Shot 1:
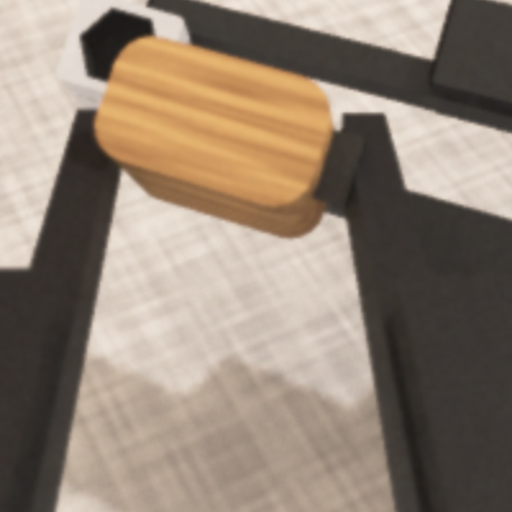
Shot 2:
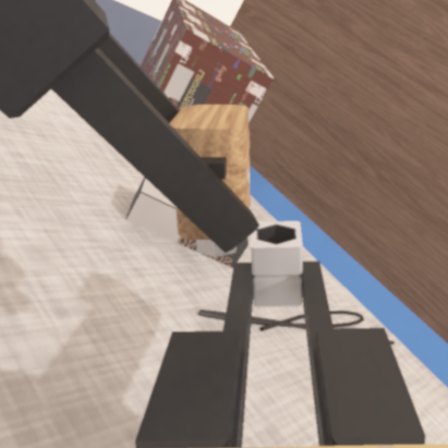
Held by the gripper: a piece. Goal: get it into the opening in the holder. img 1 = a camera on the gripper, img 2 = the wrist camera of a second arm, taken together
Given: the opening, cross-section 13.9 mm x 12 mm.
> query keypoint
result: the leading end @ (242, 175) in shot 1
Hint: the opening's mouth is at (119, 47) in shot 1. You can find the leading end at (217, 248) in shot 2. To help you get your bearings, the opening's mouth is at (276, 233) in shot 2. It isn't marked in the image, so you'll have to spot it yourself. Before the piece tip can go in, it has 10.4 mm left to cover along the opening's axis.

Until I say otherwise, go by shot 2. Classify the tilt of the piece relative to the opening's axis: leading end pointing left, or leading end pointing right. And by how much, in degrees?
1° left
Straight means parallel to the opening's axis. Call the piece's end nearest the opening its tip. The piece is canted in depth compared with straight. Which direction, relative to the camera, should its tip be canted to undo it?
Away from the camera
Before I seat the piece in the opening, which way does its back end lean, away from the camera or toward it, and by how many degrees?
Away from the camera, by 3 degrees.
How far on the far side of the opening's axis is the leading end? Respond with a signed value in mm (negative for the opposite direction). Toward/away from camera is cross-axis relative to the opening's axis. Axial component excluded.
-26.6
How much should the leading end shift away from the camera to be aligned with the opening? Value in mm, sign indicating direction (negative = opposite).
26.6
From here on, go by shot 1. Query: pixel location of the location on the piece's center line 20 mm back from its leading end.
(226, 146)
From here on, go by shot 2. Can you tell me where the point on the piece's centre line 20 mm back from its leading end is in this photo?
(214, 177)
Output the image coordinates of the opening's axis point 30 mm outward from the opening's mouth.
(274, 145)
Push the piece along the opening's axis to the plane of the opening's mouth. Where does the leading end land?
(220, 280)
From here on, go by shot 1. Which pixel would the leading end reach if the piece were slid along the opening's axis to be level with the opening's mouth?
(246, 185)
